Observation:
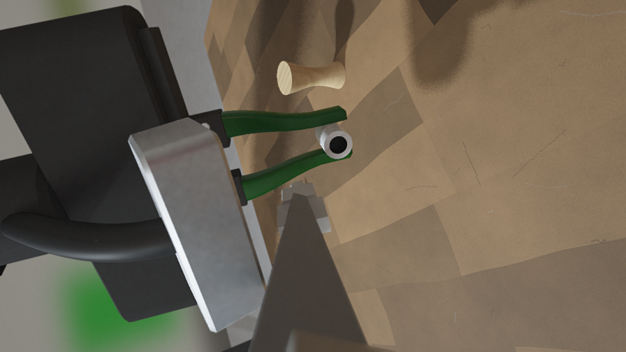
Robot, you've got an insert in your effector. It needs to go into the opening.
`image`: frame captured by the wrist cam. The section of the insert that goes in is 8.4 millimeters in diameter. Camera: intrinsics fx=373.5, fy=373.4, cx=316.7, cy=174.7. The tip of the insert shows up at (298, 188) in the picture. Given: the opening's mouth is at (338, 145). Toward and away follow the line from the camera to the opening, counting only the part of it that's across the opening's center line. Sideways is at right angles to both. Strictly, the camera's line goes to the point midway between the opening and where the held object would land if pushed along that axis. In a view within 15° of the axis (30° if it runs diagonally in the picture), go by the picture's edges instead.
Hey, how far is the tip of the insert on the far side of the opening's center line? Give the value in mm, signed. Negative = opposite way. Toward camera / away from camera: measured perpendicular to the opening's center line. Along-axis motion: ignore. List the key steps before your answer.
Tip at (298, 188), opening at (338, 145)
Gap along the axis ≈ 1.8 mm
Pushed straight in, it lands at (297, 187)
Its miss has a component of 17.3 px to the far side
Scale that way ≈ 1.87 px/mm
Offset = 17.3 / 1.87 = 9.3 mm
So: 9.3

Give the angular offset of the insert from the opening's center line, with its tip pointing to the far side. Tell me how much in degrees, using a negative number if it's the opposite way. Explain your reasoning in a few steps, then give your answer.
Tip at (298, 188)
10 mm back along its center line: (299, 197)
If it were straight, that would be at (301, 197)
The difference has a component of 1.0 px to the near side
At about 1.92 px/mm, that's 1.0 / 1.92 = 0.5 mm
Its tail end leans asin(0.5 / 10) = 3° that way, so its tip points to the far side
So: 3

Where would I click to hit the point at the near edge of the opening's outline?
(334, 137)

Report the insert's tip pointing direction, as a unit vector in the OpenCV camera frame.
[-0.11, -0.36, 0.93]

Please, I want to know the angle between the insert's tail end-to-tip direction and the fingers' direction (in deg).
6
